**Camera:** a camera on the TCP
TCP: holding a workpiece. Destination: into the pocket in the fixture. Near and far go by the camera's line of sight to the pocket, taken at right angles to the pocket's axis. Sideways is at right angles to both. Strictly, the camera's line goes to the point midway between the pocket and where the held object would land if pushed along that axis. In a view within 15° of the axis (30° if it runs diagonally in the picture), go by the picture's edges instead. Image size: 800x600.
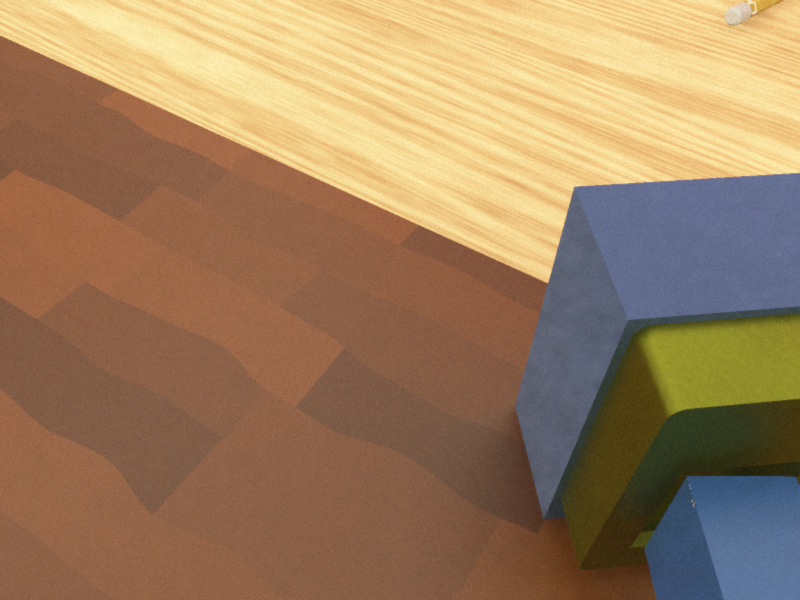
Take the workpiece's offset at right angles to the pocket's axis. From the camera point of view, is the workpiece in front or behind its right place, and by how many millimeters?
In front, 5.8 mm
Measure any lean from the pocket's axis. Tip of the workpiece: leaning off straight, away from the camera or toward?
Away
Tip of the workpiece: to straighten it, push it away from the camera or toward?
Toward
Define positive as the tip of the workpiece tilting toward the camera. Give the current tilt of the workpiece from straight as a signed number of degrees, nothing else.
-6
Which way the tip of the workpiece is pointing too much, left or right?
It points too much to the right.
